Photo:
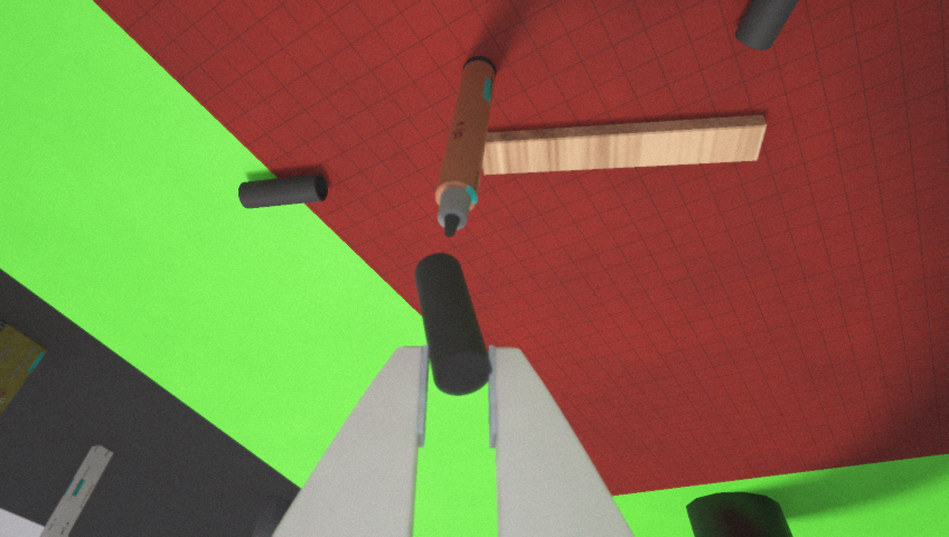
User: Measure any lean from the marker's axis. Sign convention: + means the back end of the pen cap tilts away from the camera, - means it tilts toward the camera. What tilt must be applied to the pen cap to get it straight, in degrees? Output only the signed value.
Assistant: +16
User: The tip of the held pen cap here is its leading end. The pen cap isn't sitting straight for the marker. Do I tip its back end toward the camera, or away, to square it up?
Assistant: Away
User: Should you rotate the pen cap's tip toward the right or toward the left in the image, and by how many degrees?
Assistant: Toward the right, 14°
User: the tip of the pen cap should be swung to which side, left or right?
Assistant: right
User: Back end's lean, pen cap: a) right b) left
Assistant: a
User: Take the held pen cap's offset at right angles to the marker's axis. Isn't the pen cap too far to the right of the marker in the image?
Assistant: No
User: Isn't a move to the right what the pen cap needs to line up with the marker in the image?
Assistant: Yes
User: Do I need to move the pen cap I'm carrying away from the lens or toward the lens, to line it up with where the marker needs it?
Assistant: I need to move it toward the lens.
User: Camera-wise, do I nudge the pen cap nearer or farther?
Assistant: nearer
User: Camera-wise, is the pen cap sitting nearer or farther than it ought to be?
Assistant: farther
